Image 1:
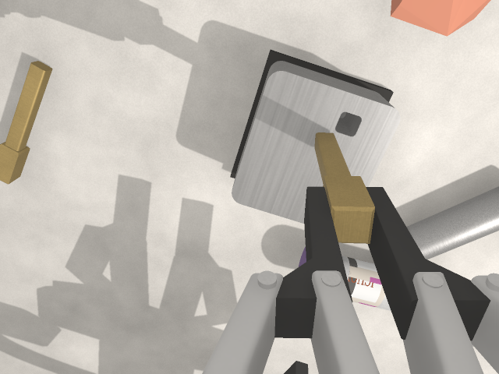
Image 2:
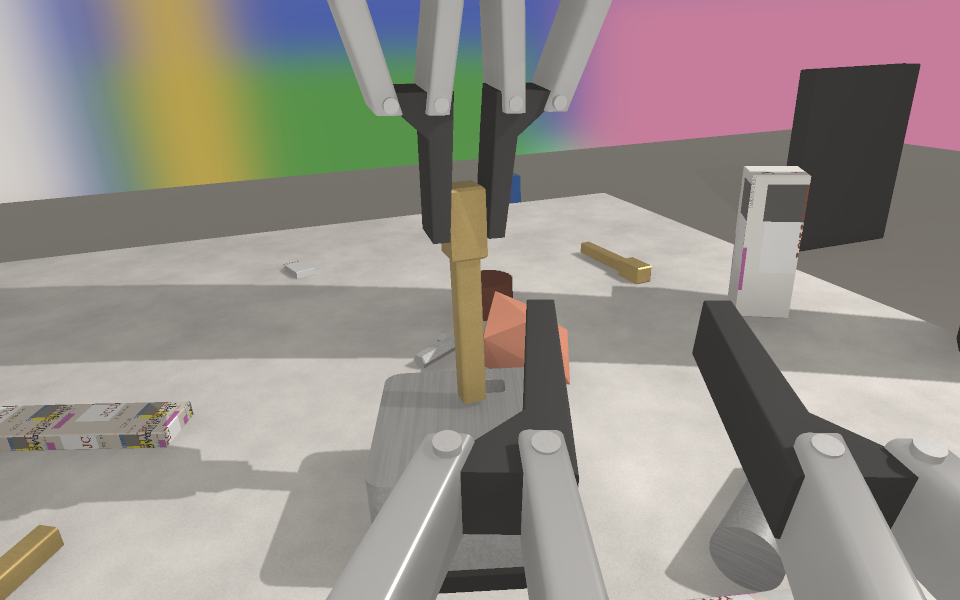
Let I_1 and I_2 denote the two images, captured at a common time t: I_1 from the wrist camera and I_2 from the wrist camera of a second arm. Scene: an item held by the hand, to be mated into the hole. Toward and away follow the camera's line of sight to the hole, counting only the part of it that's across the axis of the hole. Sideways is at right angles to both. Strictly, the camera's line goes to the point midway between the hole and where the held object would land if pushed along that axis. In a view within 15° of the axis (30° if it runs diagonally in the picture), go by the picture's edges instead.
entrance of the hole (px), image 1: (348,124)
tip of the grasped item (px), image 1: (324,141)
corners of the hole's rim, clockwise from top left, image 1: (342,111), (362,117), (354,137), (334,131)
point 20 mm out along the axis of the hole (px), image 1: (355,136)
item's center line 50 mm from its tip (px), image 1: (337,182)
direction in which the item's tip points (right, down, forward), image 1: [0.07, -0.42, 0.91]
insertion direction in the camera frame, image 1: [0.07, -0.42, 0.91]
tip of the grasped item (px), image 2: (471,396)
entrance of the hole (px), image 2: (491,385)
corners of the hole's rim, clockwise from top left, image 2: (478,380), (503,378), (505,391), (479,393)
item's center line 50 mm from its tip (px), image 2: (465,275)
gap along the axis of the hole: 2.4 mm
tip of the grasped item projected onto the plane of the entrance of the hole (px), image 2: (472,401)
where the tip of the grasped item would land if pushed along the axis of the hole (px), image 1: (323,140)
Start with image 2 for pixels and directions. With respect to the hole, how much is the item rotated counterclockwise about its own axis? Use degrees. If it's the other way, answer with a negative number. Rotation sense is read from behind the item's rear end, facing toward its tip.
17.7
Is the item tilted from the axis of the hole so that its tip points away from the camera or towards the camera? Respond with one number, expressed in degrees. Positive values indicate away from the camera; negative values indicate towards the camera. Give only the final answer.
0.0
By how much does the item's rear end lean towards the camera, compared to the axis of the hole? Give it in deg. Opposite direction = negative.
0.0
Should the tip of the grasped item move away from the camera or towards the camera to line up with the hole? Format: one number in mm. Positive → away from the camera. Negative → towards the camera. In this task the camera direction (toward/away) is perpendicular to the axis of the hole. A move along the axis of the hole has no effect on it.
11.4
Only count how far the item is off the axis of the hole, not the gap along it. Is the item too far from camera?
No
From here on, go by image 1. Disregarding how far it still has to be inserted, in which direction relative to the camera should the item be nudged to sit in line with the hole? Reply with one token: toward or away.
toward
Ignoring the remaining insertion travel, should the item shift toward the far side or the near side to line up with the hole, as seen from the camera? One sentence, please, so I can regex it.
It should shift toward the near side.
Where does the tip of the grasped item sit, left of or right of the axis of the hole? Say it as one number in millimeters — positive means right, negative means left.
-13.8
